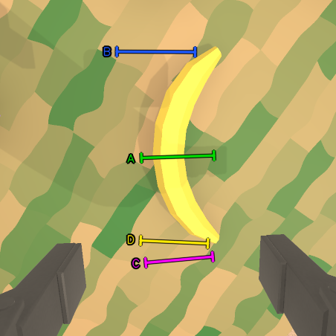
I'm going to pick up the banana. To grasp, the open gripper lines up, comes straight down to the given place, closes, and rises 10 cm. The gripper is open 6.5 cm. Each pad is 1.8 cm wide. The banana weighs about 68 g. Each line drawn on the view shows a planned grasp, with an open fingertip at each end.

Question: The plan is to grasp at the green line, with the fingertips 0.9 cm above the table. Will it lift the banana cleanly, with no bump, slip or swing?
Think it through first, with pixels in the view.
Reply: Open fingertips: (141, 157) and (214, 155)
Way in: clear.
The fingers overlap it by 1.5 cm from their tips.
Width at the pads: 2.8 cm
Once gripped, the pads press on it head-on.
Weight: about 68 g
Center of mass: (180, 154), 1.1 cm horizontally from the middle of where it's gripped
The pads can hold that.
Answer: Yes.
